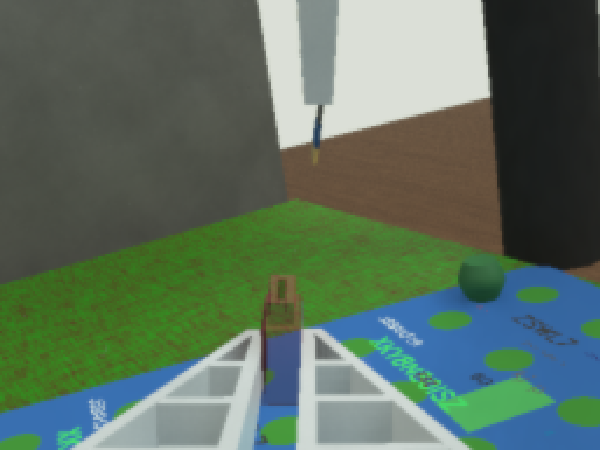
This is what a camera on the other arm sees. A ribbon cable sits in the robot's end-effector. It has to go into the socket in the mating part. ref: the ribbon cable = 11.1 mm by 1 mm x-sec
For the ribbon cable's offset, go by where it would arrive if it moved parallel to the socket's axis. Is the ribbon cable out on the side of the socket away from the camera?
Yes

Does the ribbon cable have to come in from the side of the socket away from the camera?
Yes

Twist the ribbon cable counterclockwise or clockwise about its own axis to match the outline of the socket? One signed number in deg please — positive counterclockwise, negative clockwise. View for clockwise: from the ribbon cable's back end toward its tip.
-3

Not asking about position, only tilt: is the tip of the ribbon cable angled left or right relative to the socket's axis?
Left

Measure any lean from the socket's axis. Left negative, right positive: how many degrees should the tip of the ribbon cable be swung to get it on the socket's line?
8°
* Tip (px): (313, 158)
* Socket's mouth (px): (281, 288)
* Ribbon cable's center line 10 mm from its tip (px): (318, 120)
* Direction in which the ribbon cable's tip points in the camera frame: [-0.14, 0.95, 0.28]
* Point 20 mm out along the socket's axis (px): (279, 201)
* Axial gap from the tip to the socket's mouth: 2.05 cm
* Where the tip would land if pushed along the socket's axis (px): (314, 234)
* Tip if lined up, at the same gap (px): (279, 199)
